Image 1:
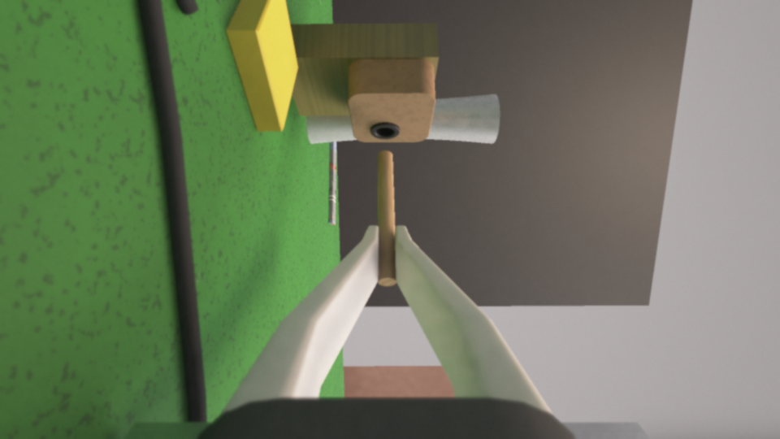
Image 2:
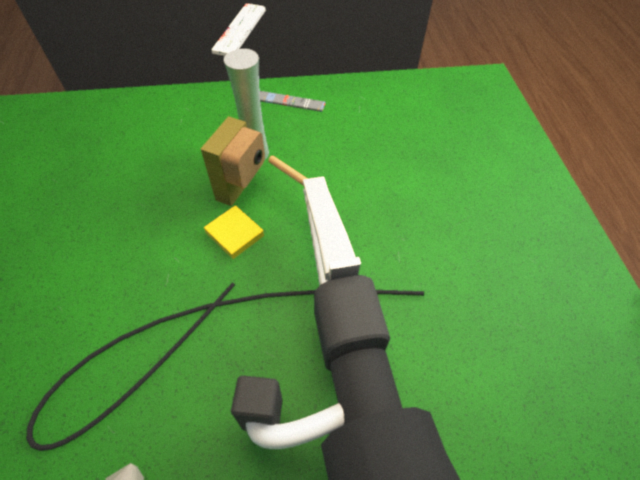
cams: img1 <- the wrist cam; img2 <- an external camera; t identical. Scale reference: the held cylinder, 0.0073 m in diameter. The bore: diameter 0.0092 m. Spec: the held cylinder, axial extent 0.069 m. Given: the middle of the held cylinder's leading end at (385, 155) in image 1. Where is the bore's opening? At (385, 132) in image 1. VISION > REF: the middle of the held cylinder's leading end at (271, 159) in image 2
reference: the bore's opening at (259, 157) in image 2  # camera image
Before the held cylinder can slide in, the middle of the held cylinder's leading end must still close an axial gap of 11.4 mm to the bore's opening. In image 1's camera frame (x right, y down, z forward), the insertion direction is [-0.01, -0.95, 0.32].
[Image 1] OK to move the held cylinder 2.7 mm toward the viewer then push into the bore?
No. Swing the held cylinder's rear end 17.4° away from the viewer, pivoting on its tip. Then make that move, and push it straight in.
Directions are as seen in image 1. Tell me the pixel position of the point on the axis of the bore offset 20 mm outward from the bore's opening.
(385, 169)
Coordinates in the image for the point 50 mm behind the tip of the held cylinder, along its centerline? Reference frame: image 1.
(386, 241)
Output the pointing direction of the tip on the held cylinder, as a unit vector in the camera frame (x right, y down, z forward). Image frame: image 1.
[-0.02, -0.81, 0.59]
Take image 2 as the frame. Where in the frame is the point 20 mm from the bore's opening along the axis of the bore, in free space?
(278, 163)
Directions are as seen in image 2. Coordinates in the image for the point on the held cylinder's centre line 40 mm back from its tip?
(302, 180)
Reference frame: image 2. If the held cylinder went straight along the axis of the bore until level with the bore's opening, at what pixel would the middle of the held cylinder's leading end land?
(260, 155)
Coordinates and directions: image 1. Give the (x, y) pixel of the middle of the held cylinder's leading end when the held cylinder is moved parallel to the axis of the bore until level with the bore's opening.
(385, 135)
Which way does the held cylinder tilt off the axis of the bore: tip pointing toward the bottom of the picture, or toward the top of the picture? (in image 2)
Up
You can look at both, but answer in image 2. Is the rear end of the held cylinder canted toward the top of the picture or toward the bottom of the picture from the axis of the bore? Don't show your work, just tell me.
Down
